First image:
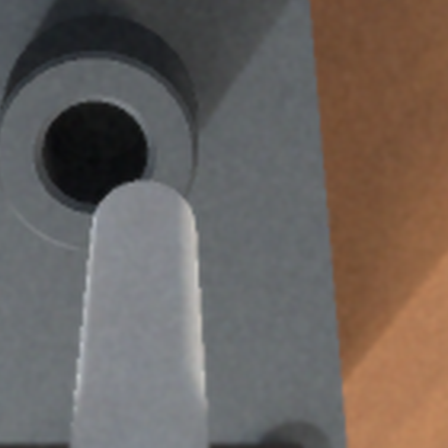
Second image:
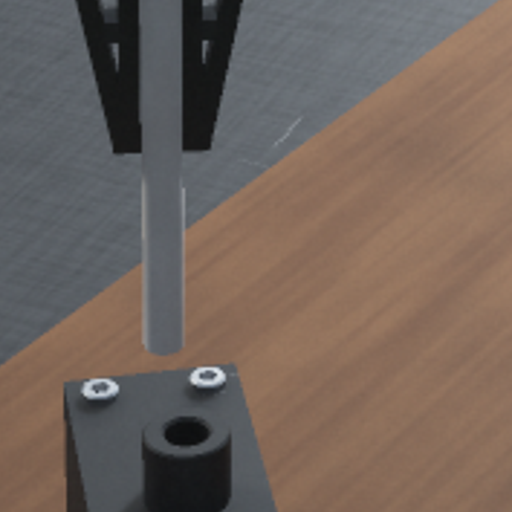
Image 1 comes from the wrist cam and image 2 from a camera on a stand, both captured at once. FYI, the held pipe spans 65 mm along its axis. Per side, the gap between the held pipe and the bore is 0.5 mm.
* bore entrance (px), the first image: [94, 155]
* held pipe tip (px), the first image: [143, 230]
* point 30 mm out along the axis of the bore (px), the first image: [79, 300]
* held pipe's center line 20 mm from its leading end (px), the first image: [141, 345]
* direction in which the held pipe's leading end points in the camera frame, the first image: [0.00, -0.36, 0.93]
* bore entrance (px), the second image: [186, 431]
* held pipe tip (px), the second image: [164, 344]
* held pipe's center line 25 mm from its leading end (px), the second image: [162, 204]
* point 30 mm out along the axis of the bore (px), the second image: [185, 266]
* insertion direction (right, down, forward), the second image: [-0.05, 0.92, 0.39]
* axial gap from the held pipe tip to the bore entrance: 16 mm
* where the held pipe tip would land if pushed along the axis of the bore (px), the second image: [164, 431]
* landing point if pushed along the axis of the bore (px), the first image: [145, 160]
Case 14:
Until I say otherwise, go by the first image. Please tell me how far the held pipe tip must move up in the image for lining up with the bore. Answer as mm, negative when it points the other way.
0
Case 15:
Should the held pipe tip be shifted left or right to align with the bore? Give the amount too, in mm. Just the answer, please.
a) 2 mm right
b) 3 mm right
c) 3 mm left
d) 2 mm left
c
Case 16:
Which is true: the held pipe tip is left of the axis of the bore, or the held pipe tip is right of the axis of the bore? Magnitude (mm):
3 mm right
